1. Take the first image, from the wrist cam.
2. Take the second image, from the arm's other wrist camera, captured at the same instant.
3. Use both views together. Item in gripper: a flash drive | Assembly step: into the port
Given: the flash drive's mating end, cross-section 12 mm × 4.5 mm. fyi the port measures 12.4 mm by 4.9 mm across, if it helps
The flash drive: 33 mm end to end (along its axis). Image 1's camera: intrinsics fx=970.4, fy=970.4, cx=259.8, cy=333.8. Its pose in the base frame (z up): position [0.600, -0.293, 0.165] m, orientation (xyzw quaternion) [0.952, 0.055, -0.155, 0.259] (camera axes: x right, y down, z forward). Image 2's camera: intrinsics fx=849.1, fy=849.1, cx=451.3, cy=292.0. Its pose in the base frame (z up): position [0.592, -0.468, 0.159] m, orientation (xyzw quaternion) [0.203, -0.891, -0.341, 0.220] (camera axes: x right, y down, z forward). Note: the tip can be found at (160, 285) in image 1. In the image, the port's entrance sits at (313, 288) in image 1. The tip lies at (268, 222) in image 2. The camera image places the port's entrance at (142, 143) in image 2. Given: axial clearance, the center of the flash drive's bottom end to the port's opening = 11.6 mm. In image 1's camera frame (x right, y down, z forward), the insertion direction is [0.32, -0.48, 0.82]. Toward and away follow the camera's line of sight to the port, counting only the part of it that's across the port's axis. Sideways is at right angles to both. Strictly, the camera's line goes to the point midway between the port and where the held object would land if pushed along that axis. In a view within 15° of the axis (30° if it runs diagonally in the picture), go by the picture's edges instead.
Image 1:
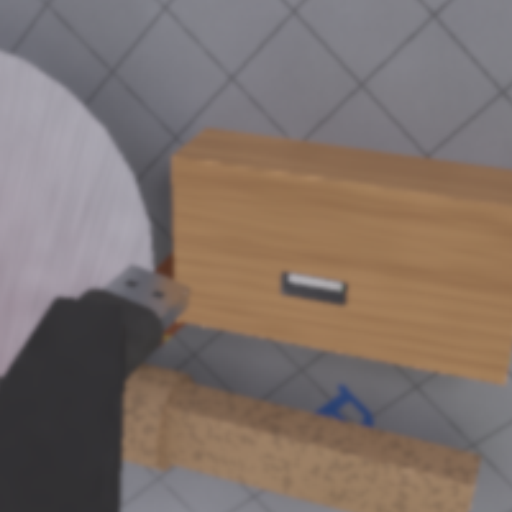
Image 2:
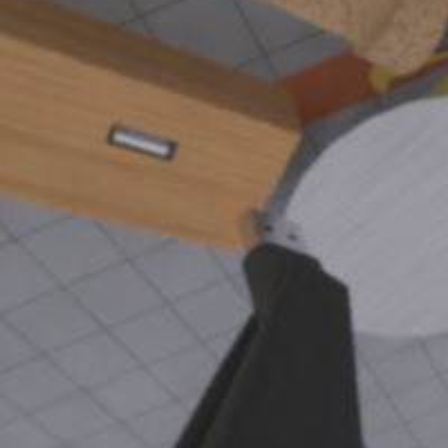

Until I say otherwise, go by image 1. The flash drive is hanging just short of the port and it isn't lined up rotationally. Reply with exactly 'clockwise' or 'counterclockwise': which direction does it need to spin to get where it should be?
counterclockwise

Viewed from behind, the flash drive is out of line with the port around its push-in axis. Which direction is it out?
Clockwise

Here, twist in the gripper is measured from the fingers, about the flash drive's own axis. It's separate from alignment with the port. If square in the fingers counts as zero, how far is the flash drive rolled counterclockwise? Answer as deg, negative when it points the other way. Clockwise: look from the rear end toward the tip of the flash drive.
0

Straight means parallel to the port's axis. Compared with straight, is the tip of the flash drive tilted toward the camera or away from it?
The tip is tilted 4° toward the camera.

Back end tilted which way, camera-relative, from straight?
Away from the camera.

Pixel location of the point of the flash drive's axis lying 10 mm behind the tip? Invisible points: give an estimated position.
(130, 311)

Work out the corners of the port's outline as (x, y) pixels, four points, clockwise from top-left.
(281, 270), (348, 282), (346, 307), (280, 294)

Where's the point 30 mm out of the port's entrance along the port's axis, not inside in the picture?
(258, 374)

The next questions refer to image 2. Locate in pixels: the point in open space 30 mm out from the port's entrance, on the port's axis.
(144, 248)

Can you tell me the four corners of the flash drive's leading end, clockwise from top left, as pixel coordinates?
(247, 204), (299, 223), (287, 239), (235, 221)

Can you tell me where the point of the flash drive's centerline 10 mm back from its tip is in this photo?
(279, 256)

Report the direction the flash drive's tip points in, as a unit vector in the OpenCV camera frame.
[-0.35, -0.69, 0.63]

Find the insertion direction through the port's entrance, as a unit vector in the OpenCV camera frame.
[-0.25, -0.70, 0.67]

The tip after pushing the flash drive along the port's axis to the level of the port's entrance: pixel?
(261, 185)

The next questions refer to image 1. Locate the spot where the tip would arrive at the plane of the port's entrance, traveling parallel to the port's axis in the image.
(186, 257)

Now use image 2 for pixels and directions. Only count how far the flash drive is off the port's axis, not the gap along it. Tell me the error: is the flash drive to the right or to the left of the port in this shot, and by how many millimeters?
To the right, 22 millimeters

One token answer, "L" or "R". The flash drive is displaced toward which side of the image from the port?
R
